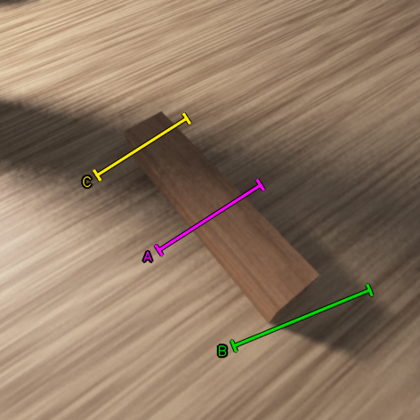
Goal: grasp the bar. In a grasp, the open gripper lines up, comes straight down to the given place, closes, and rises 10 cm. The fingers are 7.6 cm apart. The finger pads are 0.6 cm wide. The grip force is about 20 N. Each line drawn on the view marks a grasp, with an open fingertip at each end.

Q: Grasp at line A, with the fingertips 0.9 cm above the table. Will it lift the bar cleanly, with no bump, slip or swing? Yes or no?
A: Yes
